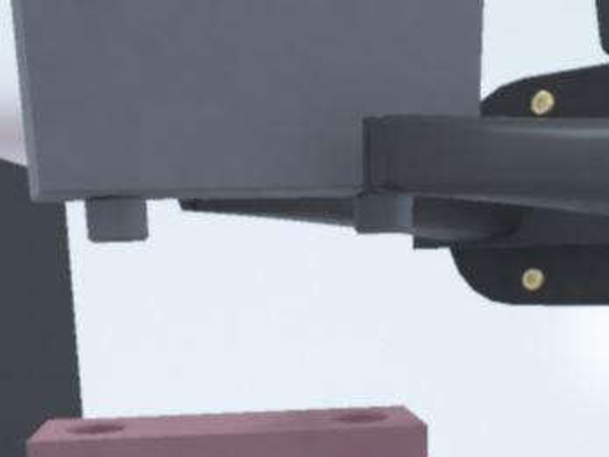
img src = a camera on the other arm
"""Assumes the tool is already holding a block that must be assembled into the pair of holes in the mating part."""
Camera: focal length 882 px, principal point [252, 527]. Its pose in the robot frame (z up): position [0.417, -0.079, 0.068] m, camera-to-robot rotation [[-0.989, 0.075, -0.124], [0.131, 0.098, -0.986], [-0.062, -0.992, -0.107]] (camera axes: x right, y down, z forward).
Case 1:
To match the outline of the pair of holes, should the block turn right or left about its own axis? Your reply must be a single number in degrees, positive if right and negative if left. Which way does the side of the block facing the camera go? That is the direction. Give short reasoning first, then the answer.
Across its leading end, its midline runs from [88, 243] to [407, 232]
Matched to the pair of holes, that would run from [89, 243] to [422, 231]
So it's rolled about 15° right
=> -15

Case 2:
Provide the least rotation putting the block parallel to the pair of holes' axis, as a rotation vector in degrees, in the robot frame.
[0, 0, 0]

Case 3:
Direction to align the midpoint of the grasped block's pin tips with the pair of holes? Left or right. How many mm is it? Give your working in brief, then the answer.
Leading end at [256, 237], pair of holes at [227, 422]
Gap along the axis ≈ 27.8 mm
Pushed straight in, it lands at [262, 420]
Its miss has a component of 34.6 px right
Scale that way ≈ 6.27 px/mm
Offset = 34.6 / 6.27 = 5.5 mm
=> Left, 5.5 mm

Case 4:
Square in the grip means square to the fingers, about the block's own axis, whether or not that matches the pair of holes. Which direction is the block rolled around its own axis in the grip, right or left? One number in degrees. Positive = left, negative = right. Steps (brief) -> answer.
Across its leading end, its midline runs from [88, 243] to [407, 232]
Square in the fingers, that would run from [124, 240] to [358, 235]
So it's rolled about 29° left
=> 29

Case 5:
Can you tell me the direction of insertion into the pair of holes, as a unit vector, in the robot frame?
[0.00, -0.19, -0.98]

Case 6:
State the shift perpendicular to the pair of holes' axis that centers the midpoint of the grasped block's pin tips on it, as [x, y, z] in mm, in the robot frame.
[5.5, -0.6, 0.1]

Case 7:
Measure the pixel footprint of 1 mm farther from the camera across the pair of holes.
1.1
